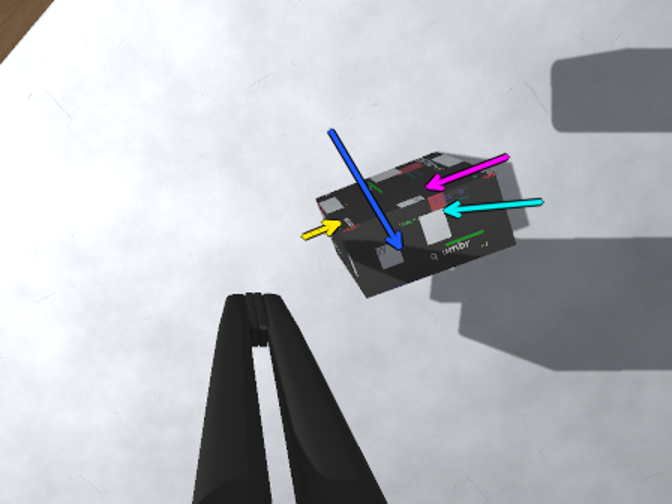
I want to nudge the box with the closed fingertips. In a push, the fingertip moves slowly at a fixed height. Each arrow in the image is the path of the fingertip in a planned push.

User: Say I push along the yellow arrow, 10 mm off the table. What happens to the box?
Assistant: It slides along with almost no turn.
